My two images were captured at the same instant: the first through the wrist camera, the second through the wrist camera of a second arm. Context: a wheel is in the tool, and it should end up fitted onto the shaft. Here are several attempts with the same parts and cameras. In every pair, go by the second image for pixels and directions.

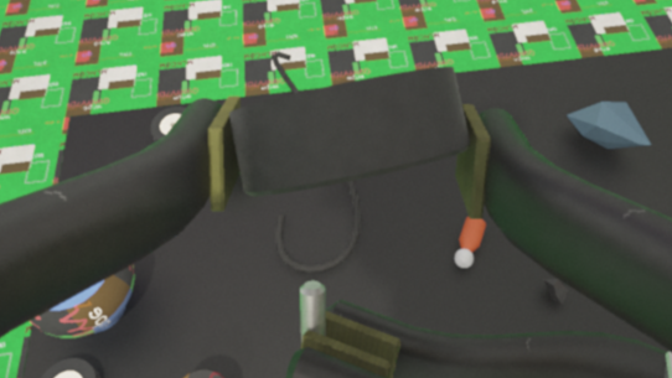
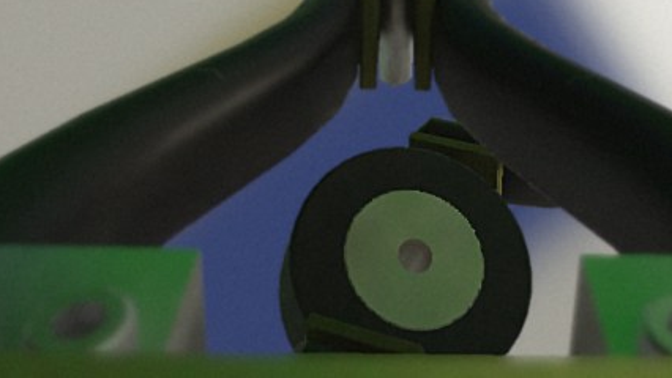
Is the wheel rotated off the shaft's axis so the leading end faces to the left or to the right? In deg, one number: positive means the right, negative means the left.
12

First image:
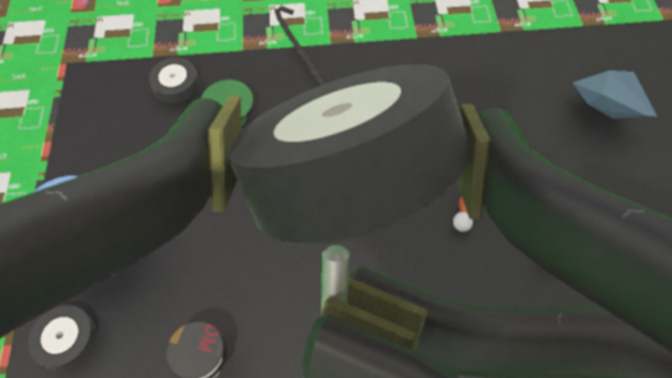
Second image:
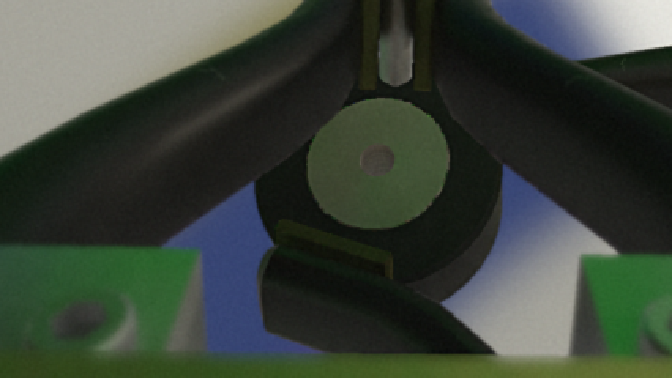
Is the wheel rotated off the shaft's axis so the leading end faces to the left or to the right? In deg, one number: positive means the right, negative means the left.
-6
